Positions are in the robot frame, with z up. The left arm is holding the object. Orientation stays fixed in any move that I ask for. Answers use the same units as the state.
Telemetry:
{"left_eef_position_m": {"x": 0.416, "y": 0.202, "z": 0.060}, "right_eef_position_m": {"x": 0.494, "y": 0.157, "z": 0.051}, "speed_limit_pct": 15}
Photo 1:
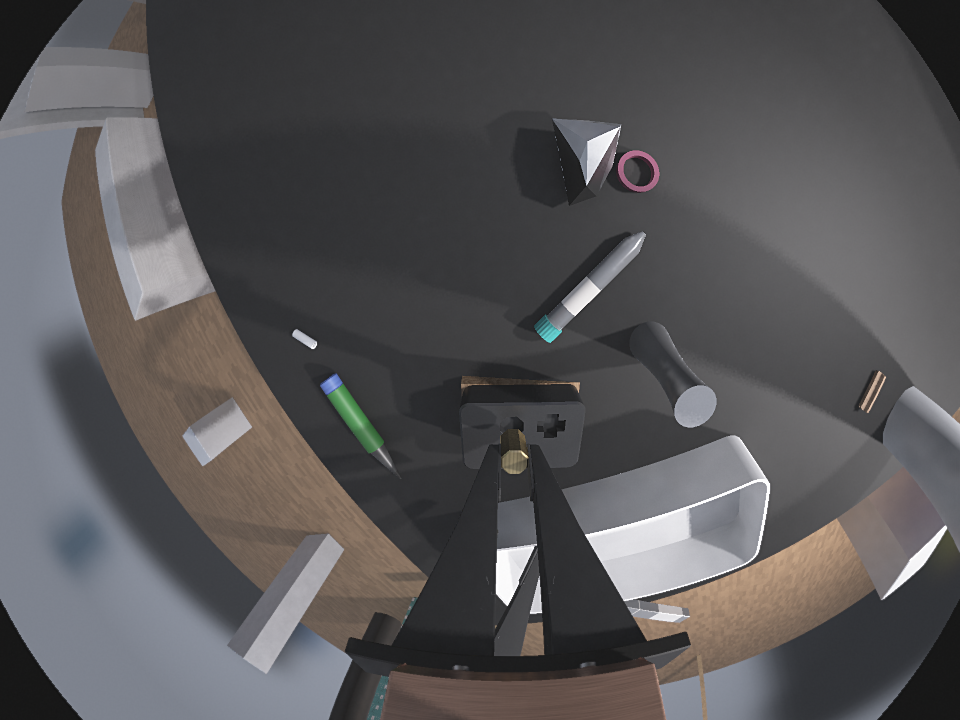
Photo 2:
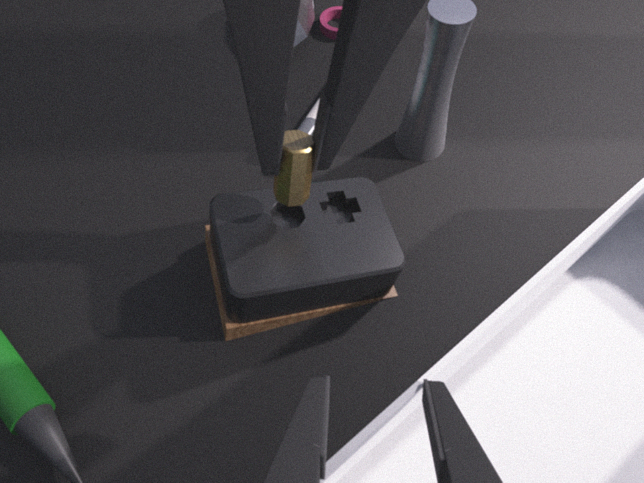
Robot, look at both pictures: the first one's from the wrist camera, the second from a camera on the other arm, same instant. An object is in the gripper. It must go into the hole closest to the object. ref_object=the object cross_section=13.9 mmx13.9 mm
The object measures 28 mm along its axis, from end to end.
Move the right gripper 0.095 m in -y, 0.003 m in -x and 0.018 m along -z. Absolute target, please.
{"x": 0.491, "y": 0.062, "z": 0.033}
